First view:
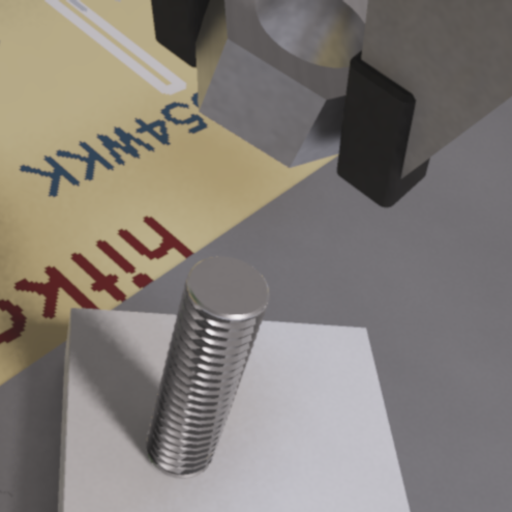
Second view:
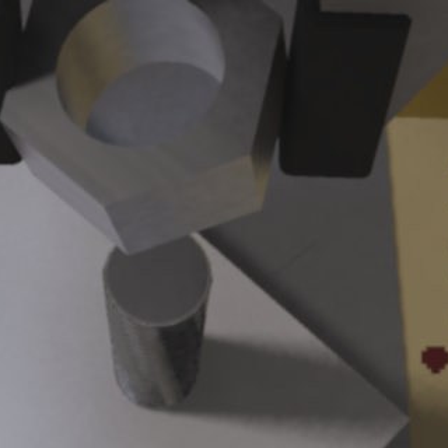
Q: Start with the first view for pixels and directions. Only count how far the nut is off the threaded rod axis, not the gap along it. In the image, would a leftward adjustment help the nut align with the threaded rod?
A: No

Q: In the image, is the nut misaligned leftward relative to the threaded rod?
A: Yes

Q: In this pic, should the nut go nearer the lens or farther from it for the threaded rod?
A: Farther

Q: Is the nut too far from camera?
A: No

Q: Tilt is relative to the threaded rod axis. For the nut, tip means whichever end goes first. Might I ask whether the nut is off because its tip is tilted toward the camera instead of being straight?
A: No

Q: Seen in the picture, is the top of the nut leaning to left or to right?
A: right

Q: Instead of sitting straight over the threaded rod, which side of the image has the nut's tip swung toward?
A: Left
